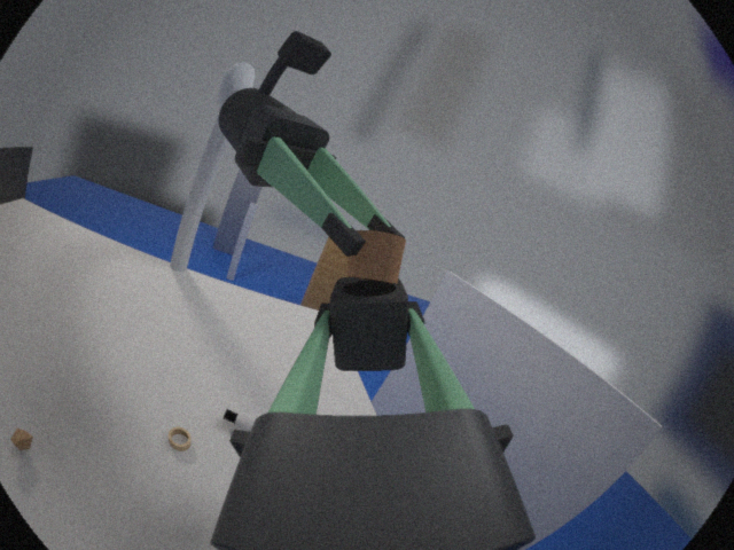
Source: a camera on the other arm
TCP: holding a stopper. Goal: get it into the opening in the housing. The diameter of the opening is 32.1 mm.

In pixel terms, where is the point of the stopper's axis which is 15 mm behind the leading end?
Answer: (375, 254)
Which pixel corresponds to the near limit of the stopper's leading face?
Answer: (373, 279)
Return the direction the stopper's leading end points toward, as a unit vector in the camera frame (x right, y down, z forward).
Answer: [-0.15, 0.99, -0.05]
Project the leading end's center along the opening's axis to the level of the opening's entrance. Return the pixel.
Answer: (371, 288)
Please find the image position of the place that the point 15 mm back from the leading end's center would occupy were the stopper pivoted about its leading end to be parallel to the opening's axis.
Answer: (371, 254)
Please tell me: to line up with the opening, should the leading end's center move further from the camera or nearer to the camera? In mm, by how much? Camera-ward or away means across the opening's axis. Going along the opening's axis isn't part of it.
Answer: Unclear from this view: probably between 3.0 mm nearer and 7.0 mm further. A closer look or another angle would help.
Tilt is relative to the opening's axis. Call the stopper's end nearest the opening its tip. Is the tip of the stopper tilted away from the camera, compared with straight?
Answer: No
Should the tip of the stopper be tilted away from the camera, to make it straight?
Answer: Yes
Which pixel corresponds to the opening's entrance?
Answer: (369, 287)
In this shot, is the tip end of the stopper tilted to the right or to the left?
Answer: It's tilted to the left.
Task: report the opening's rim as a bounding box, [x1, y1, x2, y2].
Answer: [342, 280, 396, 296]
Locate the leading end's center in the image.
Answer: (371, 279)
